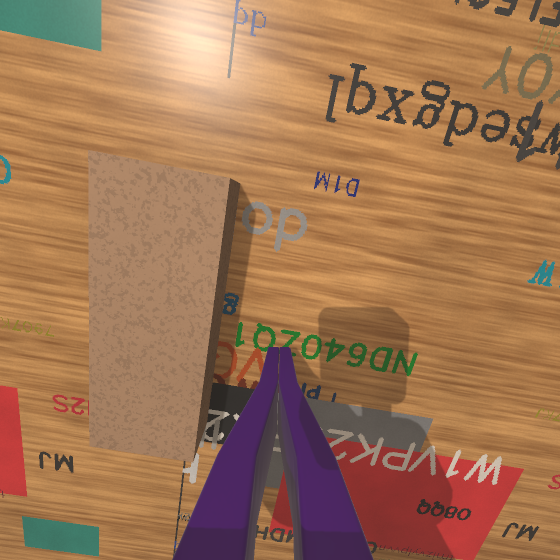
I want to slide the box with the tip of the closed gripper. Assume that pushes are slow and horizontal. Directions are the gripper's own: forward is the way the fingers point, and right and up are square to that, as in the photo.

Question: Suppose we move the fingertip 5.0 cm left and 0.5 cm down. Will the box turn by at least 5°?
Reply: Yes.

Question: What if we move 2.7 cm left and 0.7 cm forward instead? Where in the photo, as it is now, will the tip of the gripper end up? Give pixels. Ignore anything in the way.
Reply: (222, 359)

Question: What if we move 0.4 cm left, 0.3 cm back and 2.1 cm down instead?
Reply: (269, 410)
